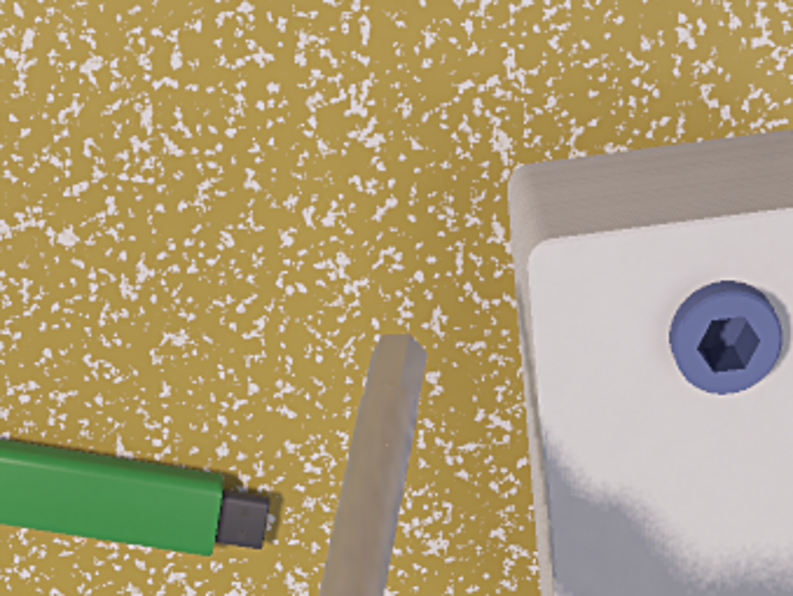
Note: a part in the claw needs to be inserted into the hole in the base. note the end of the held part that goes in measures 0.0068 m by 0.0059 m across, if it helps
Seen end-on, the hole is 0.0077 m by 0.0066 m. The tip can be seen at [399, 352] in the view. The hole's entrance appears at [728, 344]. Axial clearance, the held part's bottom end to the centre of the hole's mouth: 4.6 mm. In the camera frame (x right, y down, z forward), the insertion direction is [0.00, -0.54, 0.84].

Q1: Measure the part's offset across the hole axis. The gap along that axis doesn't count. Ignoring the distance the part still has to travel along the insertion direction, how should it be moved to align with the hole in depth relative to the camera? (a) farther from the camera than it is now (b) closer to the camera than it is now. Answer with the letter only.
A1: a
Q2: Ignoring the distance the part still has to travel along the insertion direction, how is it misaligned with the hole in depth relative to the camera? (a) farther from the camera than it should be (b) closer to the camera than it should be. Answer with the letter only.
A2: b
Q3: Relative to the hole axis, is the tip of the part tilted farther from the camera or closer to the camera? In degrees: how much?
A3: Closer, 15 degrees
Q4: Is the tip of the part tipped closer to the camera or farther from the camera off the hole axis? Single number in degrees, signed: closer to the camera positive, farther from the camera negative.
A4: +15
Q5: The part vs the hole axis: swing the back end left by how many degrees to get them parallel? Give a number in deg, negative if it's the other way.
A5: -14
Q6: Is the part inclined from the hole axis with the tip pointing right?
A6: Yes
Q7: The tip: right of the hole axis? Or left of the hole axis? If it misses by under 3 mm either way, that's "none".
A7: Left
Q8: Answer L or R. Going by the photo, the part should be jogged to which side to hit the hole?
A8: R
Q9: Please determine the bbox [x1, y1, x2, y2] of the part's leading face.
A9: [376, 334, 423, 369]
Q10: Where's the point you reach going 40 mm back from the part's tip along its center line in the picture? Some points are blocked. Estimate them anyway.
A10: [352, 591]
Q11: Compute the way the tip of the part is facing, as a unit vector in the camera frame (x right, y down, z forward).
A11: [0.15, -0.77, 0.63]
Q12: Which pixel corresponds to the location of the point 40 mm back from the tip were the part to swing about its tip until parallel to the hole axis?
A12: [412, 493]
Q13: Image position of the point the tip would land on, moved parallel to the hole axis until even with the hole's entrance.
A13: [398, 338]
